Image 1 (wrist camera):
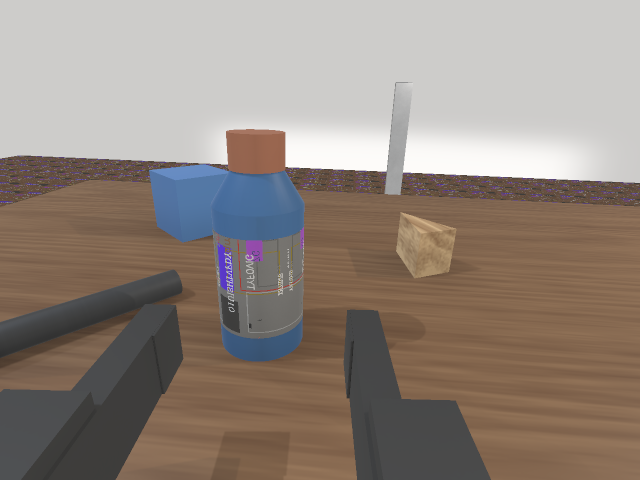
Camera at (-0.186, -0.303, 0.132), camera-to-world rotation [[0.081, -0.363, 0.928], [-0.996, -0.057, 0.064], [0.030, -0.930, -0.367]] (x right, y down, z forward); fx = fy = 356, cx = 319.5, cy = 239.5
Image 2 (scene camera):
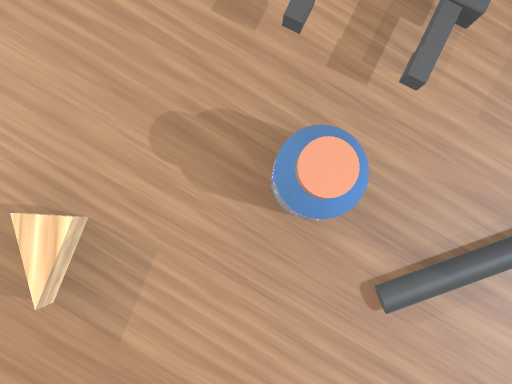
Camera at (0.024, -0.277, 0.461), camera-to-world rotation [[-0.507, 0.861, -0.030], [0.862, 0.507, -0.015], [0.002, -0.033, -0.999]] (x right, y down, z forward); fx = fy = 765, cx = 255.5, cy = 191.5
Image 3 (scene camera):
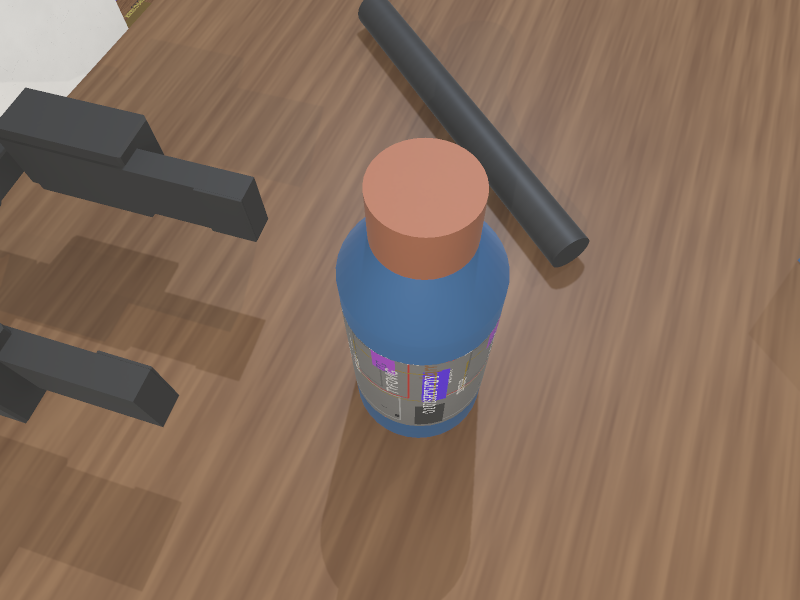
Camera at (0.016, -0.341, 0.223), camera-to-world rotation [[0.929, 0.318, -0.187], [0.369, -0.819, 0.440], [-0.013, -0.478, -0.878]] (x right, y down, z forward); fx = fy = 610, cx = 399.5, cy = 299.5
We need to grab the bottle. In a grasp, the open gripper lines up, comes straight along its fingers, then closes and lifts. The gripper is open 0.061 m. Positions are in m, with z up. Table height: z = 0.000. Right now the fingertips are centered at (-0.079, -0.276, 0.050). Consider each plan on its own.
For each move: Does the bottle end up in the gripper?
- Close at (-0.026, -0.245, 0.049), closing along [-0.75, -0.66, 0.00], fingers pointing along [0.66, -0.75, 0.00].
No
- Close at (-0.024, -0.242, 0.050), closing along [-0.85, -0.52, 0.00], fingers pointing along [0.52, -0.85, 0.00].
No
